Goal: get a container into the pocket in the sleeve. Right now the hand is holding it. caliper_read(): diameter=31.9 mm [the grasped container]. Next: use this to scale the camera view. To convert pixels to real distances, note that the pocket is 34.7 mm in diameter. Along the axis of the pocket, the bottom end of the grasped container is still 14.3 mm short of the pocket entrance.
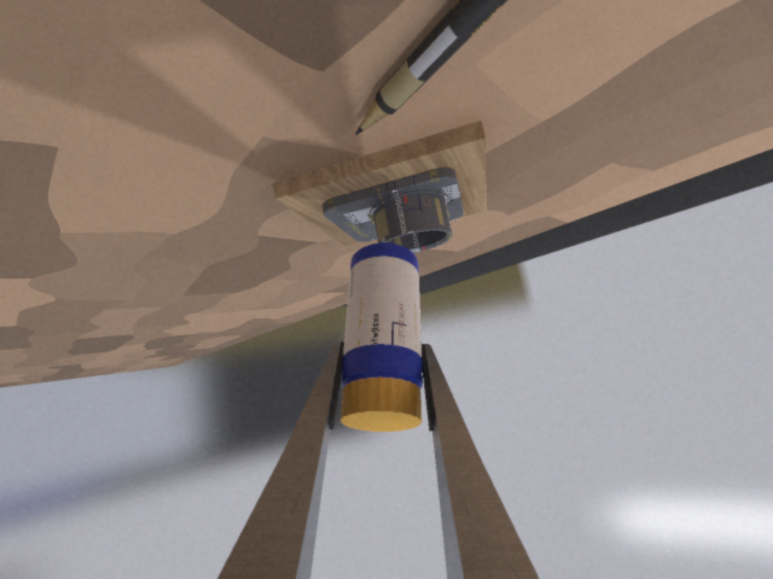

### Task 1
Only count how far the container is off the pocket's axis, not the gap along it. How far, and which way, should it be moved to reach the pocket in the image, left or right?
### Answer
17.5 mm right

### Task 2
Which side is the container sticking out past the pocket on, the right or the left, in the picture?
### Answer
left

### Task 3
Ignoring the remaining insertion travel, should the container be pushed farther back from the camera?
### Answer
Yes.

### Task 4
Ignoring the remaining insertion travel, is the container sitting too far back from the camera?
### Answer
No.

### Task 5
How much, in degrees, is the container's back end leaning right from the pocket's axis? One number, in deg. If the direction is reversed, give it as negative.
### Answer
-8

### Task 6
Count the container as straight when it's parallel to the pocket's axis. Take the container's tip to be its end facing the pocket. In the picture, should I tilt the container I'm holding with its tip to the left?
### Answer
Yes

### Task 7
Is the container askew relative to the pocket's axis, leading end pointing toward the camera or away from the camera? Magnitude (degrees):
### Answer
Away, 23 degrees
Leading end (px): [384, 261]
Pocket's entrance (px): [415, 242]
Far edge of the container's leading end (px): [386, 277]
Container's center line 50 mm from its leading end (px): [382, 359]
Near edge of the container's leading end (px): [381, 242]
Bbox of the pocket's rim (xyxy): [385, 231, 446, 252]
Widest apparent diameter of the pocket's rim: 63 px
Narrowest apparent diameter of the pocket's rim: 17 px
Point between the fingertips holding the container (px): [382, 346]
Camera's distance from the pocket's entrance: 22.0 cm
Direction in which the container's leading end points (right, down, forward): [0.01, -0.84, 0.54]
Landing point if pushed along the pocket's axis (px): [379, 232]
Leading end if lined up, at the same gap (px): [420, 267]
